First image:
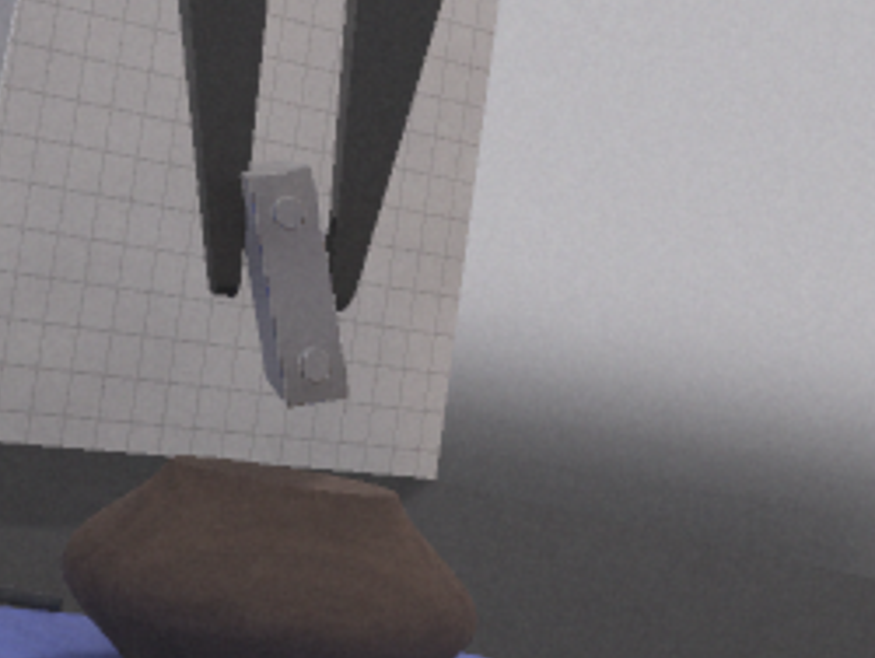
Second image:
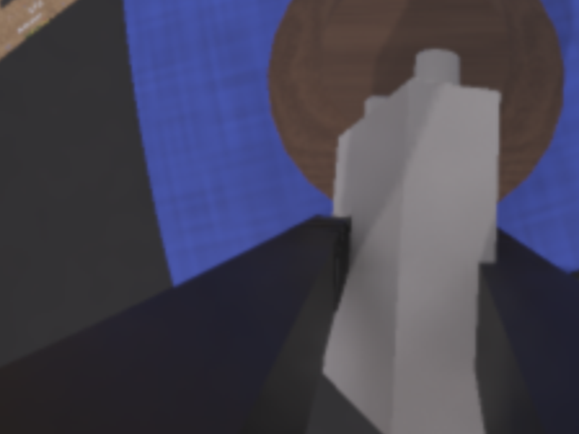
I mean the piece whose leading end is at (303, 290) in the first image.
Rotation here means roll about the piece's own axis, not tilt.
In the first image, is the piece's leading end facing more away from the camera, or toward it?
toward
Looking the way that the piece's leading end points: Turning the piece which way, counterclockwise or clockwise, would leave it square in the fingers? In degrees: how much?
counterclockwise, 17°
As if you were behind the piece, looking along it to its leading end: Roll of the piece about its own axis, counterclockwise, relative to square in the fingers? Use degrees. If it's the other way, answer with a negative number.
-17
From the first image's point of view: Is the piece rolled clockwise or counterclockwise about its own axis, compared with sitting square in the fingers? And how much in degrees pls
counterclockwise, 17°
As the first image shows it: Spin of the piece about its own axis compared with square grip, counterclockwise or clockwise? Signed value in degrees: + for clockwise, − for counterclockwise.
-17
